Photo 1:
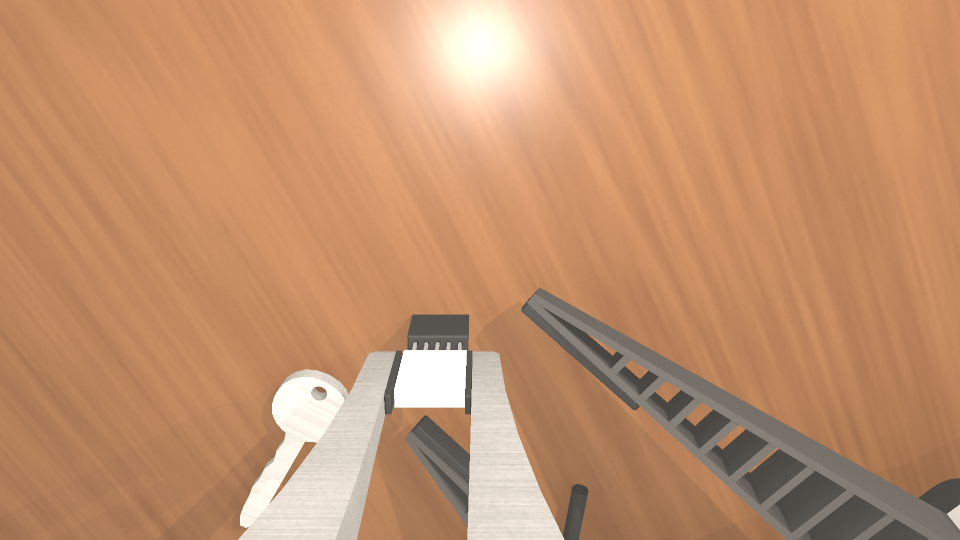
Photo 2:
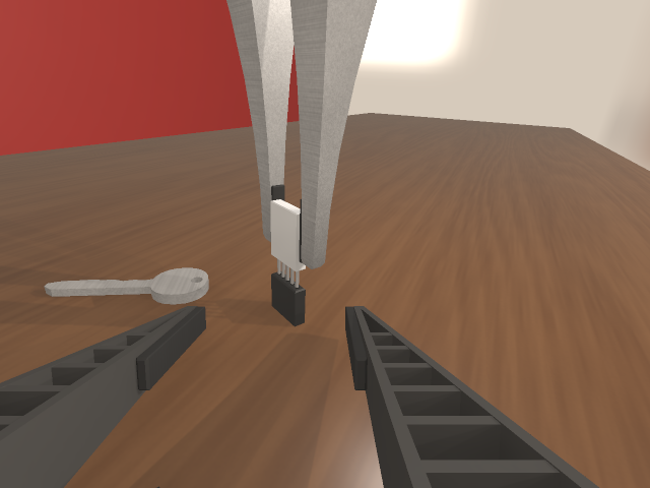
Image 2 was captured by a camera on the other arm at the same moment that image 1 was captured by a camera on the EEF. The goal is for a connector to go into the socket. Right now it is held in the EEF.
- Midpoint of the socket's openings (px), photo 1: (437, 343)
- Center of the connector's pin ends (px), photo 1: (437, 344)
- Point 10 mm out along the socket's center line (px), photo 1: (434, 364)
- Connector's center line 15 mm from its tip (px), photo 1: (433, 376)
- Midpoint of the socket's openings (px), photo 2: (287, 280)
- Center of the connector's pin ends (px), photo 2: (287, 280)
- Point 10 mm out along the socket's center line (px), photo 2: (287, 251)
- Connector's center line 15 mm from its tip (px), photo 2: (288, 235)
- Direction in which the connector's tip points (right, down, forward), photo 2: [-0.05, 0.91, 0.40]
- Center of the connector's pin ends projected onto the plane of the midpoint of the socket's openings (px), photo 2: (287, 280)
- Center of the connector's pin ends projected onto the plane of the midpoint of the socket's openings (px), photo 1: (437, 343)
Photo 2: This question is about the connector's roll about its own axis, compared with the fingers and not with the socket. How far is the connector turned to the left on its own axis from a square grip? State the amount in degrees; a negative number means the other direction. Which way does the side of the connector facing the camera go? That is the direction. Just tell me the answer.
0.0
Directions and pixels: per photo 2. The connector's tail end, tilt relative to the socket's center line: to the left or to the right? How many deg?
0.0°
